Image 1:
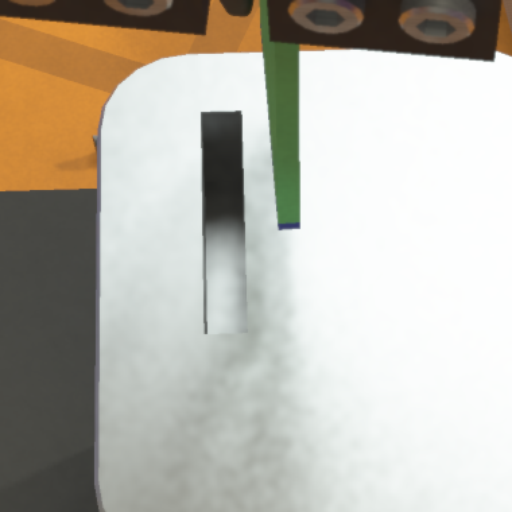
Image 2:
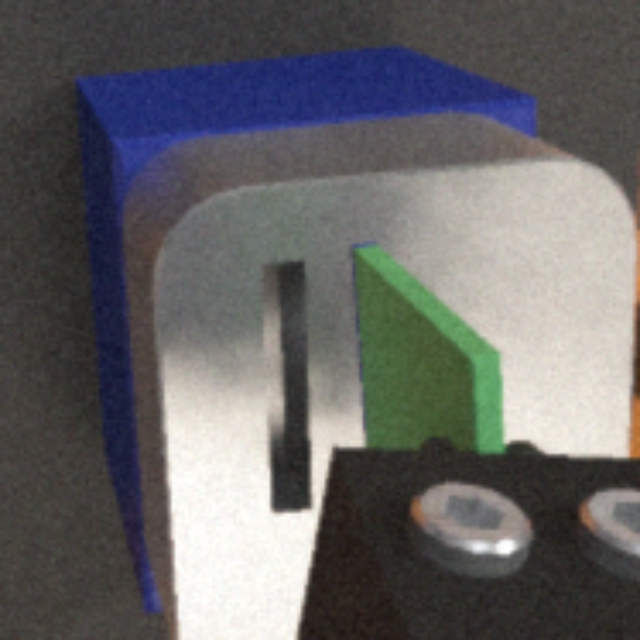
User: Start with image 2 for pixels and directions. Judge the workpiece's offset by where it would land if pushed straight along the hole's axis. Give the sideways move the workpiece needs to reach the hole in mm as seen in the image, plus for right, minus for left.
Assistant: -5 mm

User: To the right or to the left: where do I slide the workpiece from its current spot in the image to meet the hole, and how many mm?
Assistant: To the left, 5 mm

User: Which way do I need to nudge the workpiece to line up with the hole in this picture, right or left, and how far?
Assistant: Left, 5 mm

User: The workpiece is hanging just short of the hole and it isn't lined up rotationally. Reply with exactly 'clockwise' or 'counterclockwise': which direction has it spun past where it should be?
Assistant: counterclockwise

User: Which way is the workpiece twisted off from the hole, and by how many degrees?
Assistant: Counterclockwise, 3°

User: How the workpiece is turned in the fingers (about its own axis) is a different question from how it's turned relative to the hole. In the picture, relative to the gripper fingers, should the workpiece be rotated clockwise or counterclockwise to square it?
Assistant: It should be rotated clockwise.

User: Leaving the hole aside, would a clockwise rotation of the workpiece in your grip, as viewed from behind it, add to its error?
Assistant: No

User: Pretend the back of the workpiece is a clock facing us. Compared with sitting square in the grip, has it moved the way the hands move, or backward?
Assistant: It has moved backward, 11°.

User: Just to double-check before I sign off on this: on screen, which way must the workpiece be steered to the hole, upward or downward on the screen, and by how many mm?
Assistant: Downward, 5 mm

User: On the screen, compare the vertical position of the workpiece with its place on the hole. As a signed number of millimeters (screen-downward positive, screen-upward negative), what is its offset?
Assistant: -5 mm
